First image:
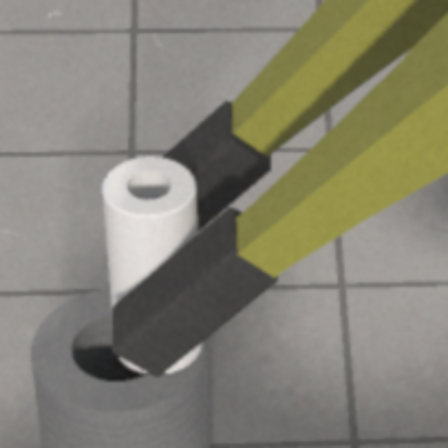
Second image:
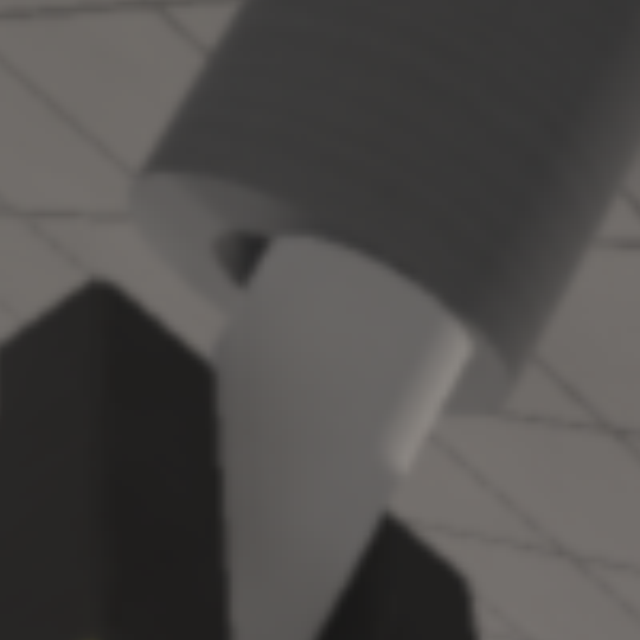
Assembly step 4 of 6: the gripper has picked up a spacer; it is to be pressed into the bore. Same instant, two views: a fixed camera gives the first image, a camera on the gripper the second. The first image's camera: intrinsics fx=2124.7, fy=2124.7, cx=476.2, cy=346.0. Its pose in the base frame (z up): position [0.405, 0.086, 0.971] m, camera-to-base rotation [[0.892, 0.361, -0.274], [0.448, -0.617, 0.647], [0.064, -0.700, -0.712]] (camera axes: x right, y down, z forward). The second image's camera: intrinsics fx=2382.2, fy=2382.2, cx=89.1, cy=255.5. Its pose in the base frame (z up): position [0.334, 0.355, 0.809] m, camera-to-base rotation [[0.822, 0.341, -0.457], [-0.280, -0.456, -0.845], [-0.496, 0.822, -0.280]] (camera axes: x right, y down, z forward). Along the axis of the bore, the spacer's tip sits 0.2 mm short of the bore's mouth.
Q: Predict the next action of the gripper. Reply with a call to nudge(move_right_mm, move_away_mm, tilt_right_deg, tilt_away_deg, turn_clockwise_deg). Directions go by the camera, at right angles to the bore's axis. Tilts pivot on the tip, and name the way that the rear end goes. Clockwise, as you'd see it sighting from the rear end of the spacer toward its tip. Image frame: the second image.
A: nudge(-2.5, 4.6, 0, 0, 0)

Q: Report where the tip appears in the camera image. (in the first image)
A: (158, 342)

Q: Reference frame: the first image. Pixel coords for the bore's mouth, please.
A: (118, 347)

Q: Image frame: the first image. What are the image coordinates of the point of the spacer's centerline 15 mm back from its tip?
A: (153, 259)

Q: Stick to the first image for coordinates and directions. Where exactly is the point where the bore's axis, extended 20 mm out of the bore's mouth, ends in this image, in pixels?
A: (110, 235)

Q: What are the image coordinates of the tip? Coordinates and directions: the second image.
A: (368, 300)

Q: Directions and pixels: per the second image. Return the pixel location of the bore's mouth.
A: (314, 298)

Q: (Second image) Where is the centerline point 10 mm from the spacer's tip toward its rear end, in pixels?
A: (274, 467)

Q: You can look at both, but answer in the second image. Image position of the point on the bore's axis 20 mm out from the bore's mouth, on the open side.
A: (127, 628)

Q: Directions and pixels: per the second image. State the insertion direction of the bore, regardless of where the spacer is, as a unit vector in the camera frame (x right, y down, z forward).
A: [0.50, -0.82, 0.28]

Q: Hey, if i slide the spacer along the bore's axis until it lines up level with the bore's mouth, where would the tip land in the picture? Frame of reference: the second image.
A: (370, 297)

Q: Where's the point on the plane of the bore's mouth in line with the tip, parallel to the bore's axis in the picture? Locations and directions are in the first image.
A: (158, 343)
